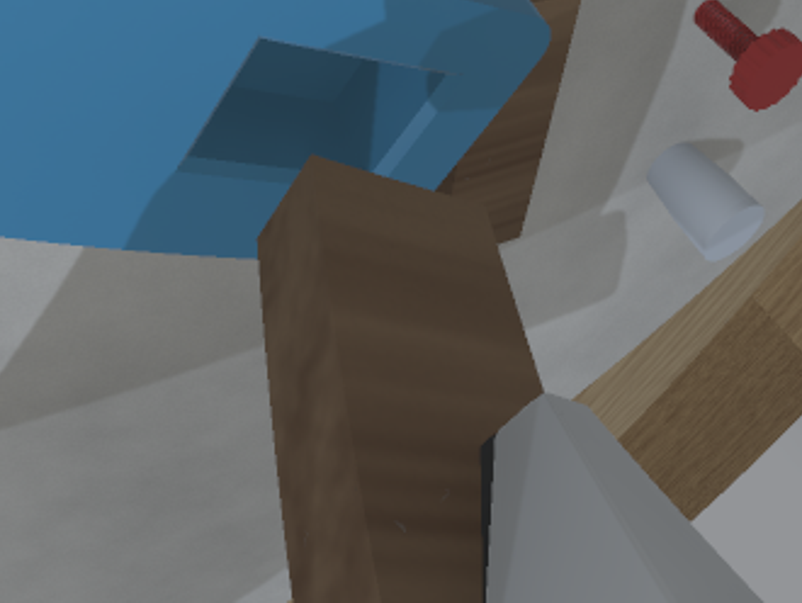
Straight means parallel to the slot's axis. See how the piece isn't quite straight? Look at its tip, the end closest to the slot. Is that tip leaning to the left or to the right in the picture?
Right
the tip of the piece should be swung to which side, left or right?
left
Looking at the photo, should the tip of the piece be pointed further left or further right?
It should be pointed further left.
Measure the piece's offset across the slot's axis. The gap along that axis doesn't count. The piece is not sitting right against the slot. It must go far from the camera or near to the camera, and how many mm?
Near to the camera, by 1.9 mm.
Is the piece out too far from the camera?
Yes
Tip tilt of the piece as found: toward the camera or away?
As found, the tip is tilted 13° away from the camera.
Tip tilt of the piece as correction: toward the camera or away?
As correction, the tip should be tilted 13° toward the camera.
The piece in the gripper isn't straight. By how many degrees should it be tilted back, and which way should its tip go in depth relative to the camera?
13°, tip toward the camera
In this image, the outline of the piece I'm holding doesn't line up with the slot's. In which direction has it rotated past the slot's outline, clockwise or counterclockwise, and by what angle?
Counterclockwise, 2°.
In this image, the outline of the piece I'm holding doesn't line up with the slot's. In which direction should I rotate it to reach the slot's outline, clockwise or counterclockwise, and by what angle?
Clockwise, 2°.
